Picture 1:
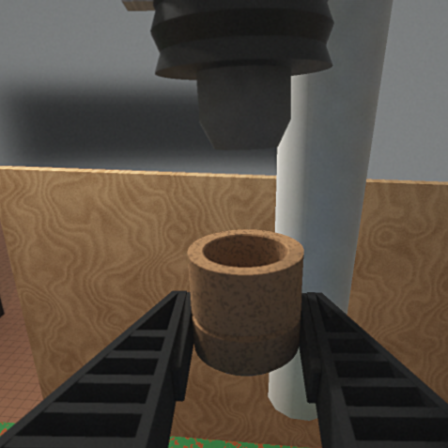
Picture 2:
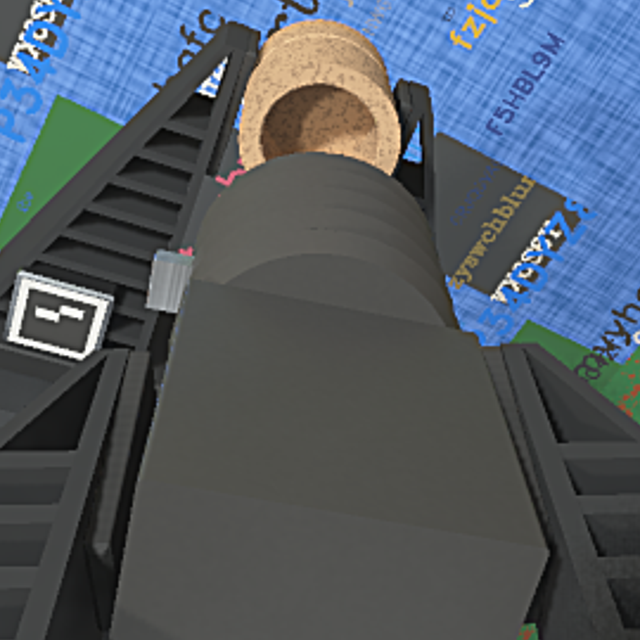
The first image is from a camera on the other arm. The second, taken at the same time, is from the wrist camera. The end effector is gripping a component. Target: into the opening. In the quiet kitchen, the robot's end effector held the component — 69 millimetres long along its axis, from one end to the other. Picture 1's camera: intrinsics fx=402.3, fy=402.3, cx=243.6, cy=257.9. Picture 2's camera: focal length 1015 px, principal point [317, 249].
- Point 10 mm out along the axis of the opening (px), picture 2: [320, 169]
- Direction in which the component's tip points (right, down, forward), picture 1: [0.04, 0.94, 0.33]
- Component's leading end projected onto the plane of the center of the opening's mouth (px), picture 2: [313, 165]
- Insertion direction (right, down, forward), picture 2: [-0.01, -0.47, 0.88]
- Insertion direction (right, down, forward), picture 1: [0.01, 0.91, 0.40]
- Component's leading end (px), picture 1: [246, 147]
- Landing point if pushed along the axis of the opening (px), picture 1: [247, 256]
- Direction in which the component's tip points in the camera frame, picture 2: [-0.01, -0.39, 0.92]
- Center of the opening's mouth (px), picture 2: [319, 141]

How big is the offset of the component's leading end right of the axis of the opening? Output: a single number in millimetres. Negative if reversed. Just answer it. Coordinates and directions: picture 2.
-1.1

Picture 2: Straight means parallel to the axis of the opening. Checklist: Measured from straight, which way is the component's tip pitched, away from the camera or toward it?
The tip is pitched 5° away from the camera.

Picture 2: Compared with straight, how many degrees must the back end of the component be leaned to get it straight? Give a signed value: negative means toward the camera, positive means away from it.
+5°
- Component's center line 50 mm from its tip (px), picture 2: [318, 450]
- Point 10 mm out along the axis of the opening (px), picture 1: [245, 201]
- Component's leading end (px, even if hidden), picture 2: [314, 229]
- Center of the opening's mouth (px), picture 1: [245, 249]
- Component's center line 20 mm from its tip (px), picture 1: [241, 17]

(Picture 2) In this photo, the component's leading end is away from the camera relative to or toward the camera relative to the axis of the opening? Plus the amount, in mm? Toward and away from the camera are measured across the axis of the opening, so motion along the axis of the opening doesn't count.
Away, 3.7 mm

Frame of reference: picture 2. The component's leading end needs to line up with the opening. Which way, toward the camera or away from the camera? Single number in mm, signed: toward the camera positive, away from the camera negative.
3.7

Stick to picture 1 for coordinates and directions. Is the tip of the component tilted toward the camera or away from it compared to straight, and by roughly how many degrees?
Toward the camera, 5°

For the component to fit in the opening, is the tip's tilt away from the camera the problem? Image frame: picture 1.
No
